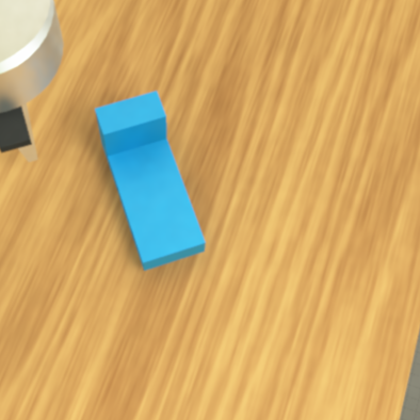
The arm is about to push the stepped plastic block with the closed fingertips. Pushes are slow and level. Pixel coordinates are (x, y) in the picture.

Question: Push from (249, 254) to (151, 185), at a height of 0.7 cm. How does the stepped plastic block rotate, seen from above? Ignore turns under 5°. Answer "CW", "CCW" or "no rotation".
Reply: CW
